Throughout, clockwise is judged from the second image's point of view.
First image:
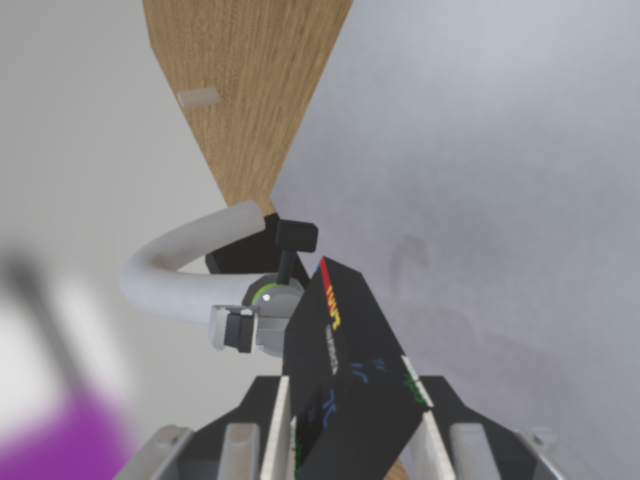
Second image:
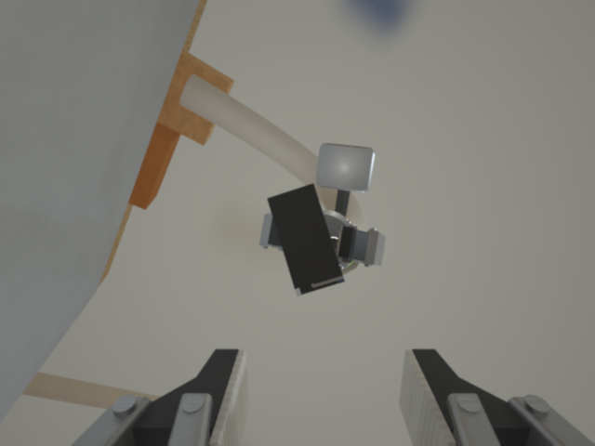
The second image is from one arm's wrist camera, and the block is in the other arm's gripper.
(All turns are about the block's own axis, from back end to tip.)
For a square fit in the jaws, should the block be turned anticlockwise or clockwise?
Clockwise
